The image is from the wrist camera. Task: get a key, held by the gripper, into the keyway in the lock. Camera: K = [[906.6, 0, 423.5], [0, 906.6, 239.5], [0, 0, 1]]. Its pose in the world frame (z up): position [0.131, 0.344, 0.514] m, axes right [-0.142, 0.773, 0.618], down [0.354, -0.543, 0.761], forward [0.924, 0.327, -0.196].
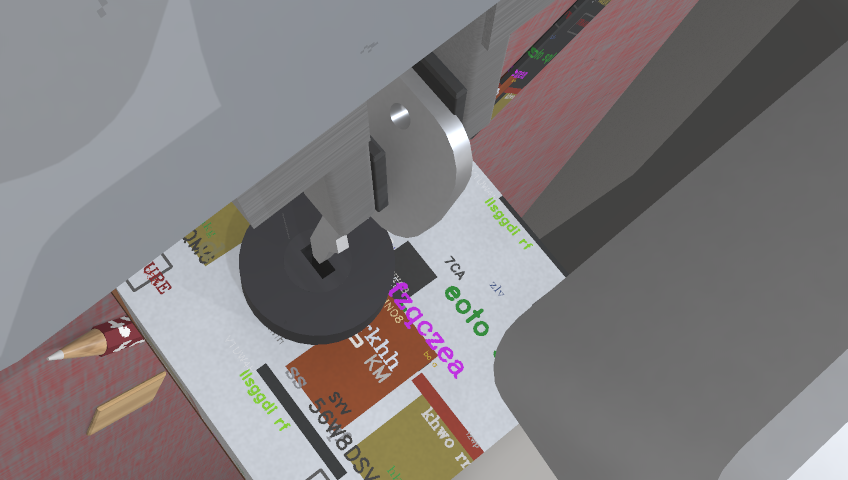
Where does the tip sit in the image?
(321, 256)
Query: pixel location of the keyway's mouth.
(318, 260)
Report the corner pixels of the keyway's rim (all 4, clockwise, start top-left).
(300, 250), (313, 241), (335, 270), (322, 279)
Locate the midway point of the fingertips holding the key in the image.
(398, 158)
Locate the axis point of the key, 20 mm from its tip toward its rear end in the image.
(357, 197)
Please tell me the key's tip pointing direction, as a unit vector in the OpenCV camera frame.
[-0.38, 0.50, 0.78]
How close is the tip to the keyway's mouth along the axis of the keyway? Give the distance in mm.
2 mm
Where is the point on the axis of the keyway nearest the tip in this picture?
(318, 256)
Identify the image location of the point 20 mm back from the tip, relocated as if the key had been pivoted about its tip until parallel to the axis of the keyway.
(326, 214)
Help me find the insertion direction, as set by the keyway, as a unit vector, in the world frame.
[1.00, 0.00, 0.00]
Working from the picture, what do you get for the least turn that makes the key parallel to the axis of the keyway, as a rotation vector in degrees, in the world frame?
[0, -1, 18]
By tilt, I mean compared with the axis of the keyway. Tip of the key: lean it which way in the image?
Right
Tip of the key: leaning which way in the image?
Left
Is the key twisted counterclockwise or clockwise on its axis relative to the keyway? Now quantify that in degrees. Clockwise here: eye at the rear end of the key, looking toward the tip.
2 degrees counterclockwise
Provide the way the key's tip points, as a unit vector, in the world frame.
[0.95, -0.31, -0.01]
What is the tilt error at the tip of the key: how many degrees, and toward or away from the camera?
12° toward the camera
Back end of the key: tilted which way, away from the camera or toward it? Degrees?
Away from the camera, 12°
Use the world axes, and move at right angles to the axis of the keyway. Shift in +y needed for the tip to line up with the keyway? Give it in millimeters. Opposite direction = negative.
0
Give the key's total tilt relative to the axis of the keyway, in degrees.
18
